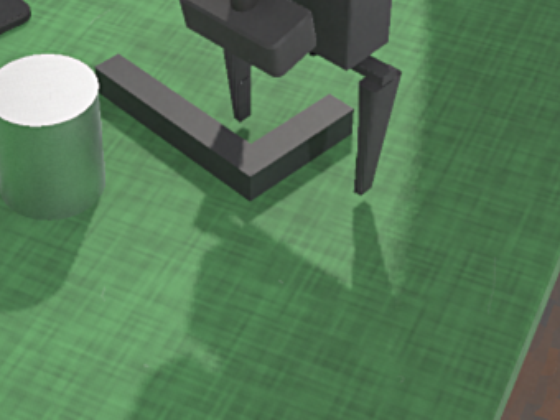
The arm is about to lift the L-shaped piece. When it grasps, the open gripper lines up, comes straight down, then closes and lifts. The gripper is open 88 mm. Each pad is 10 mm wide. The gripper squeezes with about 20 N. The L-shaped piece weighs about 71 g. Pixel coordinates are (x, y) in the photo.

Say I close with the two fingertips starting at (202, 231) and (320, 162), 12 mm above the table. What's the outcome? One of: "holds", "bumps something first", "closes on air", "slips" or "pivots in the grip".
closes on air
